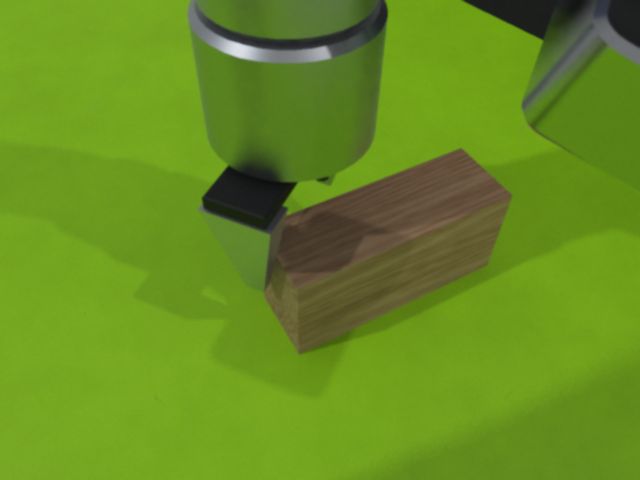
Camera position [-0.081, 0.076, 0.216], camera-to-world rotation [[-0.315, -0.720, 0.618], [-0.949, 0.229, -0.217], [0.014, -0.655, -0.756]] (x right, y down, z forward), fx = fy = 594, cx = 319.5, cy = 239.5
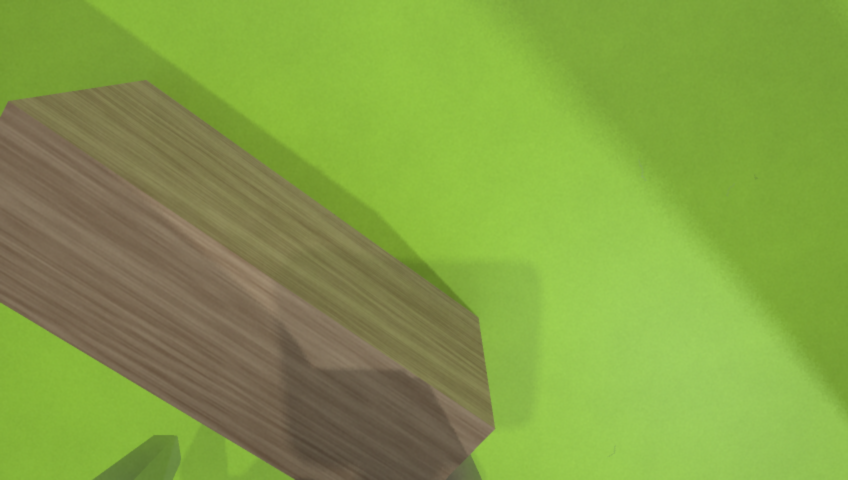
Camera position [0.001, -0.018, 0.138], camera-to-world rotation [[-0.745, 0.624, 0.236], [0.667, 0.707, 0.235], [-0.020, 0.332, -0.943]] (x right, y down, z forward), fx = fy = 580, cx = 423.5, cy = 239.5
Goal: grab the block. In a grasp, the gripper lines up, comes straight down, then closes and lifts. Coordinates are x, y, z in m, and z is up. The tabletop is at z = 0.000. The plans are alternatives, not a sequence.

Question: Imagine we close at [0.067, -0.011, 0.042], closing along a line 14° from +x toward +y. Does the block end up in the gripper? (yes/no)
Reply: yes

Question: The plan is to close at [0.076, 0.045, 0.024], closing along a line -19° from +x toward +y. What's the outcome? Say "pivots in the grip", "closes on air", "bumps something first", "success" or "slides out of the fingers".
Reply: slides out of the fingers

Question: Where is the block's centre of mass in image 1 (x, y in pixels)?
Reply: [383, 247]

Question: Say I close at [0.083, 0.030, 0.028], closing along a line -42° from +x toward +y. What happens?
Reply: It slips out as the fingers close.

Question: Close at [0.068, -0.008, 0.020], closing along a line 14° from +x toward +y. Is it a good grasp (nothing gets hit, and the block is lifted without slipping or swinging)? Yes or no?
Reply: Yes

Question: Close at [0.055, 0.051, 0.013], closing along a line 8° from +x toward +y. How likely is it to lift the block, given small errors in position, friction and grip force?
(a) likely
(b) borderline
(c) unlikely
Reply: a

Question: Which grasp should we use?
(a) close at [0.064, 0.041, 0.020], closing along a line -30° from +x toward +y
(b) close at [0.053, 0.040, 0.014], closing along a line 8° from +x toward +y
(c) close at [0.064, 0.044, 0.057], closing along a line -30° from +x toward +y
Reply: (b)

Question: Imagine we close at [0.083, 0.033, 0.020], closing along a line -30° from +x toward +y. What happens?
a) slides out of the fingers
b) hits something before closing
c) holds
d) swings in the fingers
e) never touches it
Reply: b

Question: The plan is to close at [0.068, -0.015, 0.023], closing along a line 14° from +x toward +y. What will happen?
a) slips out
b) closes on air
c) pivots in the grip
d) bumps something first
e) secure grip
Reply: e

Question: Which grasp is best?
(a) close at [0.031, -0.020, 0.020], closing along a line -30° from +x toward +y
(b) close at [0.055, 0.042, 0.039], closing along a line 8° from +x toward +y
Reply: (b)
